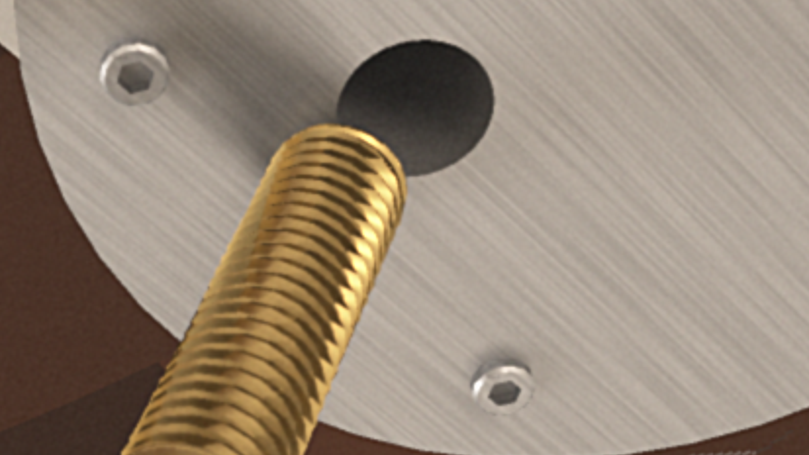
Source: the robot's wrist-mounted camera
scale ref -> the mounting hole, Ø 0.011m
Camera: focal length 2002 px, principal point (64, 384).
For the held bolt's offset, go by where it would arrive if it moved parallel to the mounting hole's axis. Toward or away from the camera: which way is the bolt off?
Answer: Away from the camera

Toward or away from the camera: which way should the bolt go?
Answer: Toward the camera

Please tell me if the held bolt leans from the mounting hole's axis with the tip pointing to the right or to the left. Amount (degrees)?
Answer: right, 21 degrees

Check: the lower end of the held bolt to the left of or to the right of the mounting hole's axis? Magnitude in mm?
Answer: left, 6 mm

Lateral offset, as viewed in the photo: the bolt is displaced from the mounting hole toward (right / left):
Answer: Left
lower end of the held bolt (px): (340, 180)
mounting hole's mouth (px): (415, 110)
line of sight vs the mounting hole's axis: 32 degrees
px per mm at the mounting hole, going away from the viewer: 12.3
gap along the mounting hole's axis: 2 mm
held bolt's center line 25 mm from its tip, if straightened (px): (390, 404)
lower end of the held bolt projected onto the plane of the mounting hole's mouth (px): (337, 167)
